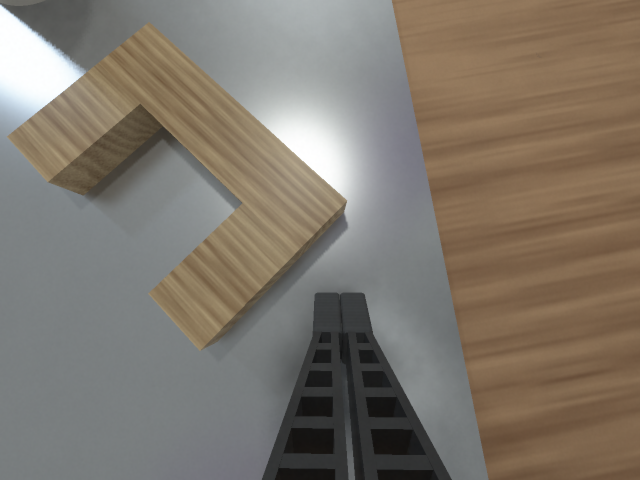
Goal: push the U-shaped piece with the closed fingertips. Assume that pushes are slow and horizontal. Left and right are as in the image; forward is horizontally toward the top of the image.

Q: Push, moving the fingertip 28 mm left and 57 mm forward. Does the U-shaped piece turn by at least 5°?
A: Yes.

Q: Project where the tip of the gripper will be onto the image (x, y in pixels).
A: (273, 170)

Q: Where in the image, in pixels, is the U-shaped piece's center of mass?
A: (194, 164)

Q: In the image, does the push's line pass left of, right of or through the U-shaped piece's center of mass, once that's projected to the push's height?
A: Right of it

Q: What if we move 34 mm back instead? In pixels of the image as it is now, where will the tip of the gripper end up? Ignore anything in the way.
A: (340, 401)

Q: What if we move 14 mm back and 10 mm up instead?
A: (341, 350)
